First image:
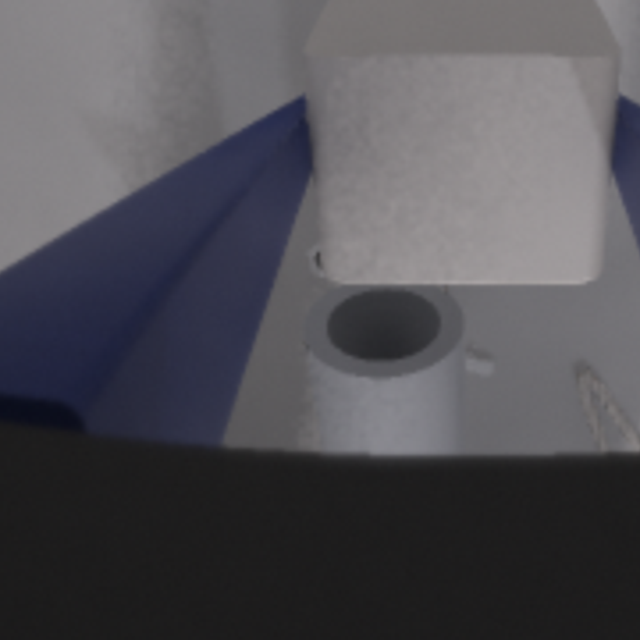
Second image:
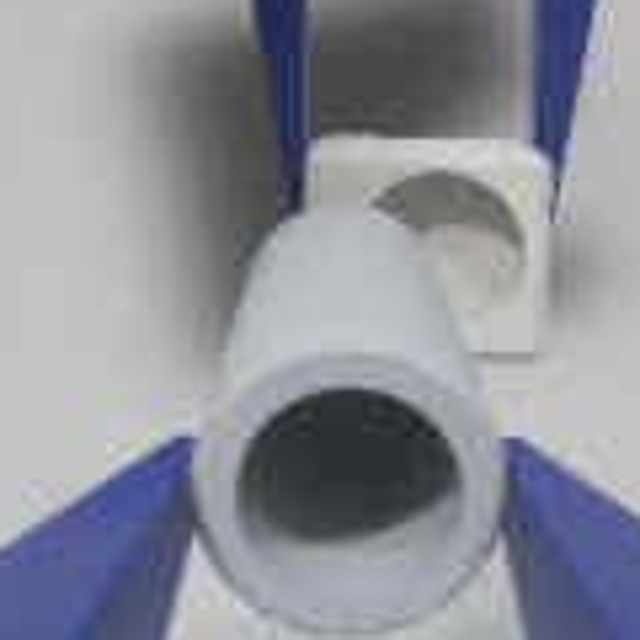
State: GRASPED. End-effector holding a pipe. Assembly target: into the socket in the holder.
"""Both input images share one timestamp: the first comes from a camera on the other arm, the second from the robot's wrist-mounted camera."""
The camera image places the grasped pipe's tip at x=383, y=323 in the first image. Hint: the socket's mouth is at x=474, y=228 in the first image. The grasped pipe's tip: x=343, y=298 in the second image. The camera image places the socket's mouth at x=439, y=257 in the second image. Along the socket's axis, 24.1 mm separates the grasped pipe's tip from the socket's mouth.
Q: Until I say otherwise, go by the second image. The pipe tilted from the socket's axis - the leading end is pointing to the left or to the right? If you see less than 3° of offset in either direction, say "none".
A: none

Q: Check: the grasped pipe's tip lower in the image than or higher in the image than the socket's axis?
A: Lower

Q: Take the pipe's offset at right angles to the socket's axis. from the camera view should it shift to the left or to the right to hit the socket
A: to the right

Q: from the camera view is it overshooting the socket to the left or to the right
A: to the left

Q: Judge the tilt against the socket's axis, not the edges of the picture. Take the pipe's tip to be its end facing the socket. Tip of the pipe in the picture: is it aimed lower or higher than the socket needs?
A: higher

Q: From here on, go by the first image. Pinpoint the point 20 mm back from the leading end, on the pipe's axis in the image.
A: x=389, y=395

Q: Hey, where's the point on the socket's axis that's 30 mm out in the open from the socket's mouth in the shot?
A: x=473, y=357

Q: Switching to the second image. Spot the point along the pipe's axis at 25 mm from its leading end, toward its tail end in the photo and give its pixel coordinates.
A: x=344, y=334

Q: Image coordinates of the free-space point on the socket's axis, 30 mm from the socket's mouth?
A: x=452, y=285

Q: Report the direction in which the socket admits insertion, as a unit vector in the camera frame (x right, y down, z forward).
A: [0.02, -0.32, 0.95]

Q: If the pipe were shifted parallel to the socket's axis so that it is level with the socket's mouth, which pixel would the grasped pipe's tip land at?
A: x=343, y=274

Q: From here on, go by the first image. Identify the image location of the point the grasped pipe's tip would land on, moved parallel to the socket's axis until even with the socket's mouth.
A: x=377, y=218

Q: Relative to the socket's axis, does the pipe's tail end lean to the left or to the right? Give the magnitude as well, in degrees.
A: 1° right

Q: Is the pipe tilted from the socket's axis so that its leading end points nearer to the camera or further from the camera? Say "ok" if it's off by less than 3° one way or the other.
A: ok
